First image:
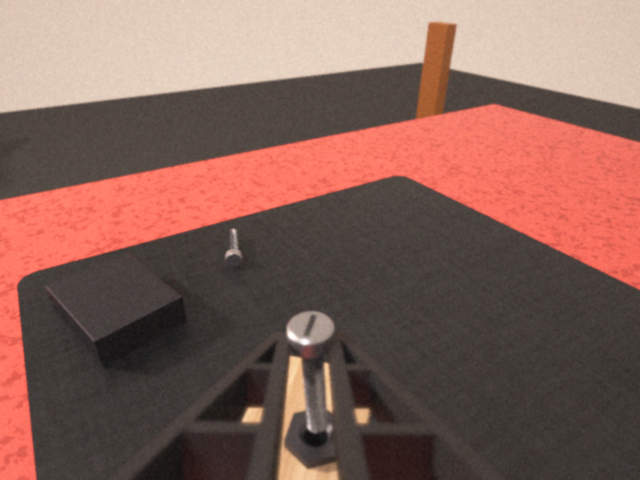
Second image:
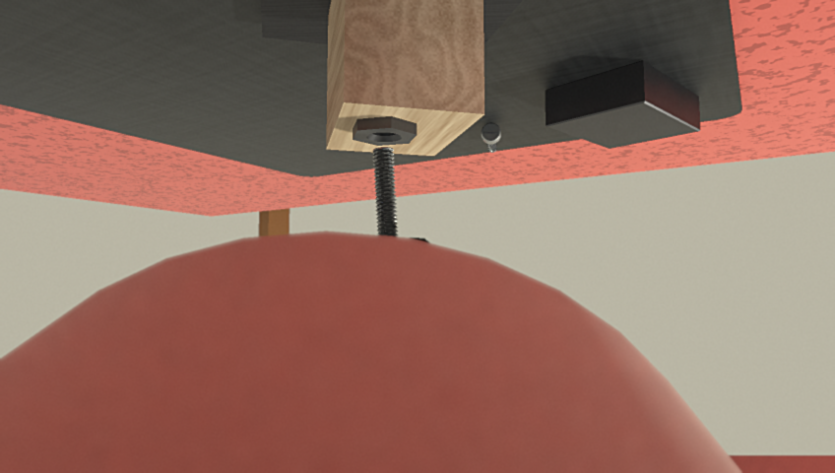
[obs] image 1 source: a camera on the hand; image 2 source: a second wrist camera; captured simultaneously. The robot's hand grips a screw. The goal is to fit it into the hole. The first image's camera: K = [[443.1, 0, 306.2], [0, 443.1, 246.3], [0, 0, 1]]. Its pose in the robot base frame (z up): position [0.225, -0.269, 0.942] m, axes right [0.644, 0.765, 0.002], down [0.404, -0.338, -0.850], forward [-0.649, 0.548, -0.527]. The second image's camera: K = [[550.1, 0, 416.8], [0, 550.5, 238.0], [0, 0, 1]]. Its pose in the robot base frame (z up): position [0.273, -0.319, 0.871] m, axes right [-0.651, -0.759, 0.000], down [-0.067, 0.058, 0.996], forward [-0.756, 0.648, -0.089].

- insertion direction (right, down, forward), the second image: [0.00, -1.00, 0.09]
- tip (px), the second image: (383, 149)
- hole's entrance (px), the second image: (384, 137)
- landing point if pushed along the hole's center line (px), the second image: (383, 137)
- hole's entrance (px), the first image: (316, 432)
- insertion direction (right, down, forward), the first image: [0.00, 0.85, 0.53]
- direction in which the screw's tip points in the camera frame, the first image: [0.06, 0.85, 0.53]
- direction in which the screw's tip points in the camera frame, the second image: [-0.06, -0.99, 0.09]
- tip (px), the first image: (317, 424)
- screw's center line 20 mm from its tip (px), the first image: (313, 375)
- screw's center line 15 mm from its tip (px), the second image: (386, 203)
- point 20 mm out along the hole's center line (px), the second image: (383, 209)
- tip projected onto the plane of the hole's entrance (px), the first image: (317, 431)

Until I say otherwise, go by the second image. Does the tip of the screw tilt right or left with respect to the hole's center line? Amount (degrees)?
3° left

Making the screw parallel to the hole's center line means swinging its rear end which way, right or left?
left
